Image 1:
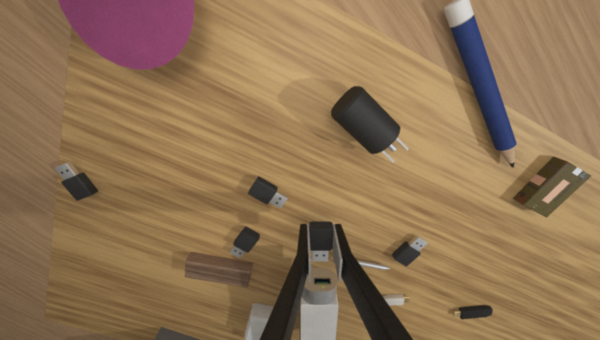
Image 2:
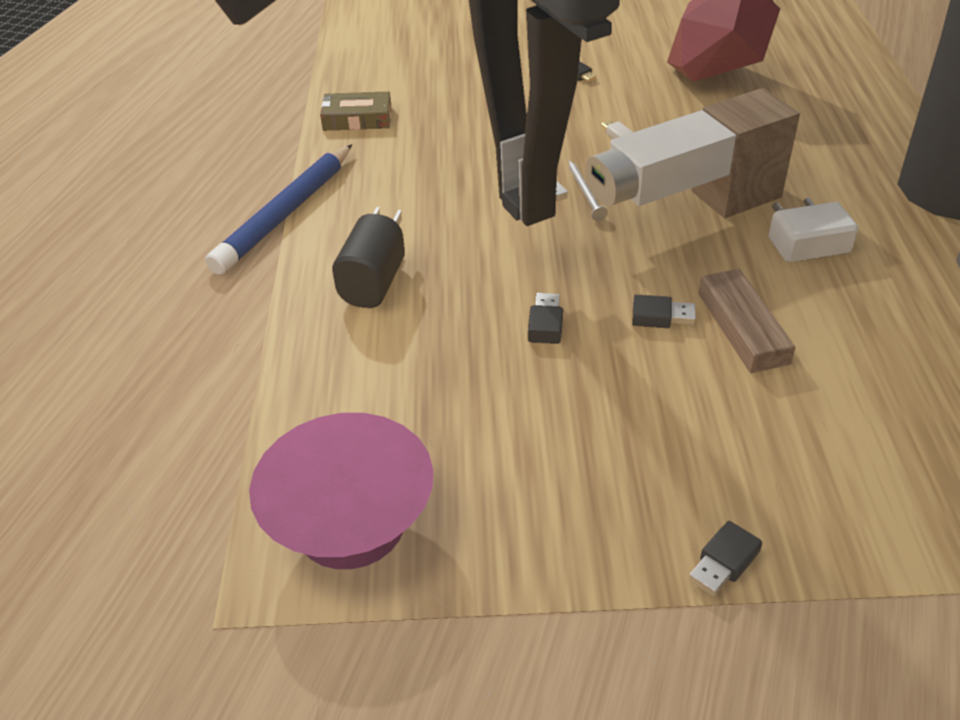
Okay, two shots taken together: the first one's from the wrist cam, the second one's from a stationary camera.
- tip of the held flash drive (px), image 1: [319, 259]
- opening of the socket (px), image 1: [322, 281]
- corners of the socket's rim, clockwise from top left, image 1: [314, 278], [329, 278], [330, 283], [314, 283]
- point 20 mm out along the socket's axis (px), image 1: [323, 262]
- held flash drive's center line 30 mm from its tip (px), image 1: [321, 226]
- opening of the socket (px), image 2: [598, 175]
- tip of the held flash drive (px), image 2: [562, 189]
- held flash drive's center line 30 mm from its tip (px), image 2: [511, 206]
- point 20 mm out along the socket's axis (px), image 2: [566, 186]
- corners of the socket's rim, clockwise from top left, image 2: [592, 165], [604, 177], [604, 185], [591, 173]
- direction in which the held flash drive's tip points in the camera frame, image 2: [0.89, -0.34, 0.31]
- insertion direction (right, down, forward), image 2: [0.89, -0.34, 0.31]
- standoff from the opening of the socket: 24.3 mm
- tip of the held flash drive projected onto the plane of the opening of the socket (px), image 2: [601, 176]
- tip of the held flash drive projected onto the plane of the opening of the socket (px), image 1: [318, 282]
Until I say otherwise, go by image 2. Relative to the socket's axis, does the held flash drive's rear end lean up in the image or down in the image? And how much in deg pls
0 deg
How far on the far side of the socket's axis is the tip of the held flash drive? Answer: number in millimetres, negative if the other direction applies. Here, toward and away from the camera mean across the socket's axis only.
-3.2
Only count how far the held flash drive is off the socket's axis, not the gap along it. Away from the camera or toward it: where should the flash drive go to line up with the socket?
Away from it
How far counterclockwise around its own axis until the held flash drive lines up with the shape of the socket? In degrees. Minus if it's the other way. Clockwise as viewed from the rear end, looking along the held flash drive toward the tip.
0
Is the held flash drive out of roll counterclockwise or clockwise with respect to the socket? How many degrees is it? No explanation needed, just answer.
0 deg
